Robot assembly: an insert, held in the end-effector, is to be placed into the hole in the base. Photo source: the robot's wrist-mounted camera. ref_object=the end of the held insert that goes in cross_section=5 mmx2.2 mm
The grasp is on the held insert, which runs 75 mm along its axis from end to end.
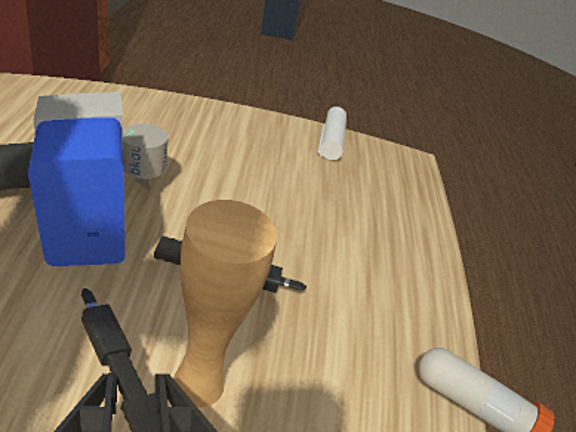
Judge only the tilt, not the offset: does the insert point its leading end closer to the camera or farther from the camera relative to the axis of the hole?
farther
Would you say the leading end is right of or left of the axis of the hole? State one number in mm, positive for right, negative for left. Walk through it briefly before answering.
Leading end at [84, 289], hole at [93, 234]
Gap along the axis ≈ 22.8 mm
Pushed straight in, it lands at [85, 249]
Its miss has a component of 8.2 px left
Scale that way ≈ 2.29 px/mm
Offset = 8.2 / 2.29 = 3.6 mm
Answer: -3.6
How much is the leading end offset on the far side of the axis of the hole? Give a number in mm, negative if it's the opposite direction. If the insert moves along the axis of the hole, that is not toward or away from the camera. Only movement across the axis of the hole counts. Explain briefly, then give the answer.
Leading end at [84, 289], hole at [93, 234]
Gap along the axis ≈ 22.8 mm
Pushed straight in, it lands at [85, 249]
Its miss has a component of 15.1 px farther from the camera
Scale that way ≈ 1.62 px/mm
Offset = 15.1 / 1.62 = 9.3 mm
Answer: 9.3
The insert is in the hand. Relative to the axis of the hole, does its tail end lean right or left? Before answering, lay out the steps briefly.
Leading end at [84, 289]
50 mm back along its center line: [131, 388]
If it were straight, that would be at [84, 398]
The difference has a component of 47.2 px right
At about 2.83 px/mm, that's 47.2 / 2.83 = 16.7 mm
Its tail end leans asin(16.7 / 50) = 20° that way, so its leading end points left
Answer: right
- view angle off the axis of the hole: 44°
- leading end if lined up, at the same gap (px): [93, 274]
